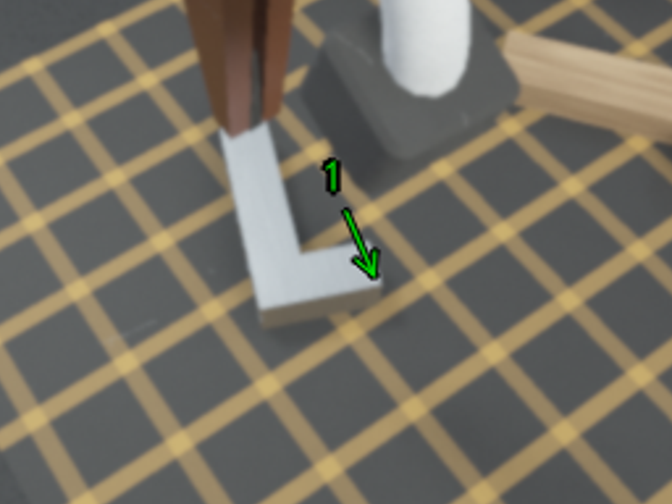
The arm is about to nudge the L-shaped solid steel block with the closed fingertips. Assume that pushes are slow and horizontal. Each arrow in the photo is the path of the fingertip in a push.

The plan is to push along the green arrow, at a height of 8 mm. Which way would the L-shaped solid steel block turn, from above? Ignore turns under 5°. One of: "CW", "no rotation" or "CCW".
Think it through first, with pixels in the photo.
The push goes from (345, 211) to (373, 274).
In the photo, it goes mostly down.
The center of mass is at (281, 234).
The push's line passes right of the center of mass.
Pushing down, right of the center of mass, turns it clockwise.
Answer: CW
